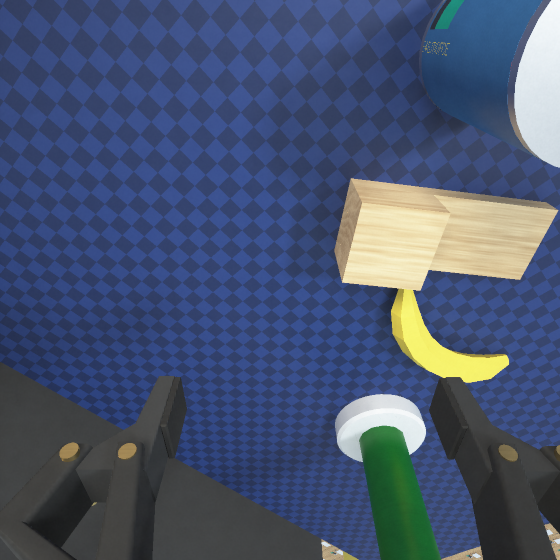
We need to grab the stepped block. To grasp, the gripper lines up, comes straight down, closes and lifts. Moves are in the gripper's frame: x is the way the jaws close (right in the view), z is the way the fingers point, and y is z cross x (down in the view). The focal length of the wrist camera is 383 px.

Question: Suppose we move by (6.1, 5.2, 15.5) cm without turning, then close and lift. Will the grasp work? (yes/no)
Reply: no
